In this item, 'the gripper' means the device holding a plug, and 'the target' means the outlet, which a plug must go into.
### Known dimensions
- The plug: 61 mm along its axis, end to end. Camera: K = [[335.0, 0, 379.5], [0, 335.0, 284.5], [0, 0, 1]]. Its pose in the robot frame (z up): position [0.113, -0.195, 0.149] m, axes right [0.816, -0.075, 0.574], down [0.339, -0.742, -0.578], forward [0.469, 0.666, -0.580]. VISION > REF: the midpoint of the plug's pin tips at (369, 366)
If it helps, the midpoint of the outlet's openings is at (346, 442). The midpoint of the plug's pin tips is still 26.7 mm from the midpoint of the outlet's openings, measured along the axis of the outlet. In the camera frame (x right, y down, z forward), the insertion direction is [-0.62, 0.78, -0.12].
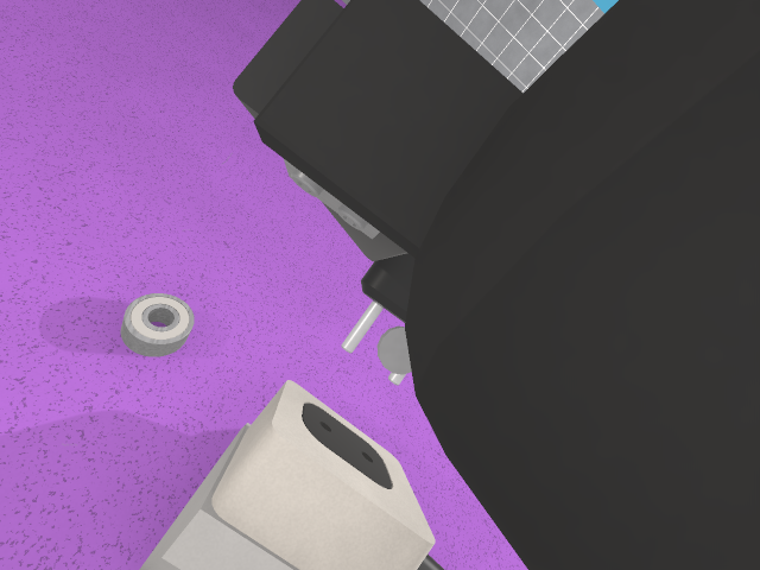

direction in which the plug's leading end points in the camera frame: [-0.58, 0.81, -0.10]
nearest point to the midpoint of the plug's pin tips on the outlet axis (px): (392, 381)

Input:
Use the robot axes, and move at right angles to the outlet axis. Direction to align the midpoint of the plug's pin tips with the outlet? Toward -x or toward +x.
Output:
+x

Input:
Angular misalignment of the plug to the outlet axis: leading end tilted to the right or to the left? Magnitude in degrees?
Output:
right, 3°

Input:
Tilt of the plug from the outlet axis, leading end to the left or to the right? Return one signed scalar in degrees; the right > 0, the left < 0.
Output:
3

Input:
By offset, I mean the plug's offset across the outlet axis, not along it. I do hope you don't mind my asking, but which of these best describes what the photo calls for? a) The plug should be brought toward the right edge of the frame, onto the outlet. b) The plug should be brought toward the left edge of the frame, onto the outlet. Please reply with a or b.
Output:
a

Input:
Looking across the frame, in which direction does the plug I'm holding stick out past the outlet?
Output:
To the left.

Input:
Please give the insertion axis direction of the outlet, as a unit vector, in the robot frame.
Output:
[-0.30, -0.61, -0.73]

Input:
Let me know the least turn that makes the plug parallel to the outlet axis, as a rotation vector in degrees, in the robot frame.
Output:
[0, 3, -2]

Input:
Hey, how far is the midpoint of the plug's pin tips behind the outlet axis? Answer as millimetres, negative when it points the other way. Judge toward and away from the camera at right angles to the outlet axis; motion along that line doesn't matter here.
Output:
-14

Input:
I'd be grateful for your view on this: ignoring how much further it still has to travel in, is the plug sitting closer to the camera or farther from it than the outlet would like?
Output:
closer

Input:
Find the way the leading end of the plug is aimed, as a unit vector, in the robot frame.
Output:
[-0.24, -0.62, -0.74]

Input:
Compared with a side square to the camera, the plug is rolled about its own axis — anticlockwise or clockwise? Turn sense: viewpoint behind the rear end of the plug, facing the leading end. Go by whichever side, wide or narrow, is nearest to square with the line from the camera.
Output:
anticlockwise

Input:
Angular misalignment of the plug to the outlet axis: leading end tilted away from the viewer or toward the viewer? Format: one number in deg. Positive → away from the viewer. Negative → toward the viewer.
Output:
2

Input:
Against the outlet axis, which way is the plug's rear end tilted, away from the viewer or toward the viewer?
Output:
toward

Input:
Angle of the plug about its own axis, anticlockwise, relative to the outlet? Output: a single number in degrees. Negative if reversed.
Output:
0
